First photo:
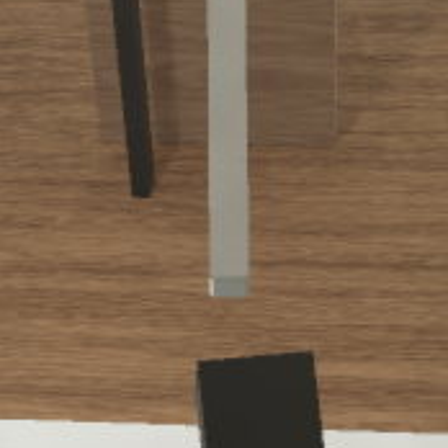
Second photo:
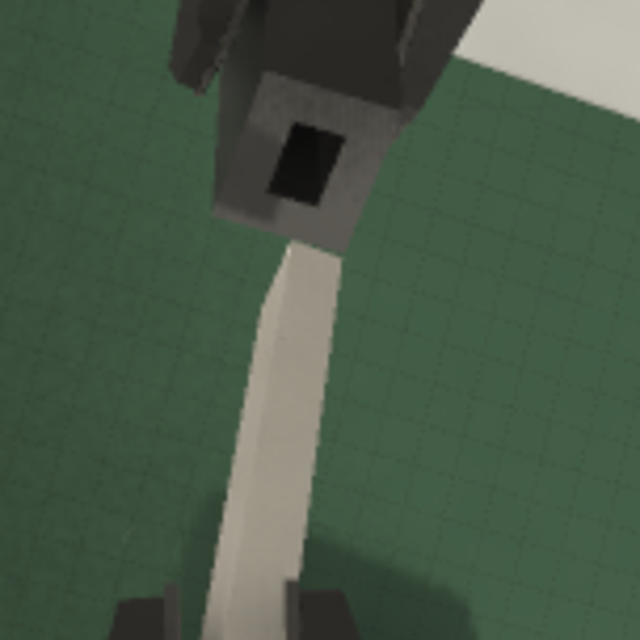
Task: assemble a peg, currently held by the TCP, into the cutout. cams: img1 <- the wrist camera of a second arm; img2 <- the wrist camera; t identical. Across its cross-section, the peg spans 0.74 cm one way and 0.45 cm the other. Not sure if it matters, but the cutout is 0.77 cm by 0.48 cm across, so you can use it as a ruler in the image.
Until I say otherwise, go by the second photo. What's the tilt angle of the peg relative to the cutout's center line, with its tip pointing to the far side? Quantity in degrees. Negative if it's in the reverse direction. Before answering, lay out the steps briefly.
If it were straight, the peg would be seen about 35° from end-on
It's seen about 33° from end-on
Its back end leans 35 - 33 = 2° to the near side, so its tip points to the far side
Final answer: 2
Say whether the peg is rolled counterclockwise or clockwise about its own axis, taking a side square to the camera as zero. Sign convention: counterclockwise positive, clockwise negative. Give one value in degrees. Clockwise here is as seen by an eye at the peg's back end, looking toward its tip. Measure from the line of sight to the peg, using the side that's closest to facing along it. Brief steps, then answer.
Across its tip, its midline runs from (277, 271) to (326, 290)
Square to the camera, that would run from (275, 276) to (328, 285)
So it's rolled about 13° clockwise
Final answer: -13
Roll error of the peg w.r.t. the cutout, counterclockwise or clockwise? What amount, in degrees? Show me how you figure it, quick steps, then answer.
Across its tip, its midline runs from (277, 271) to (326, 290)
Matched to the cutout, that would run from (276, 272) to (327, 289)
So it's rolled about 2° clockwise
Final answer: 2° clockwise
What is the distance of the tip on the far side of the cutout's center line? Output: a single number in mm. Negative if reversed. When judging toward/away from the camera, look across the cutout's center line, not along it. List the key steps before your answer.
The second photo: tip at (302, 280), cutout at (305, 164)
The first photo: tip at (229, 289), cutout at (251, 371)
Let g be the gap along the axis, d the offset away from the second photo's camera, and s the offset to the right in the second photo
s ≈ -0.3 mm
In the second photo it looks 9.7 mm out along the axis: 0.52 g + 0.85 d = 9.7
In the first photo it looks 9.9 mm out along the axis: 0.98 g - 0.2 d + 0.09 s = 9.9
Solving: g = 11.1 mm, d = 4.6 mm
Final answer: 4.6
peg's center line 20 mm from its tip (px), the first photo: (227, 130)
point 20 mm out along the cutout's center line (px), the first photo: (232, 204)
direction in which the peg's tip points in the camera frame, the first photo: [0.03, 0.98, -0.21]
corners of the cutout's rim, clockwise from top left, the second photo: (293, 120), (346, 136), (317, 207), (265, 192)
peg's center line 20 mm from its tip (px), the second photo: (279, 420)
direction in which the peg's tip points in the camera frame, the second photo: [0.07, -0.63, 0.78]
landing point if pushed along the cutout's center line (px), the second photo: (302, 209)
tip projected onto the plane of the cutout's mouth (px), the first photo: (239, 381)
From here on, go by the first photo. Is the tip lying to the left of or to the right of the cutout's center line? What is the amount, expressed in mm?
1.5 mm left
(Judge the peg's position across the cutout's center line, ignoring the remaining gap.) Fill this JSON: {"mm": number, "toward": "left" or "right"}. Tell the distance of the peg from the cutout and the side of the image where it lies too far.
{"mm": 1.5, "toward": "left"}
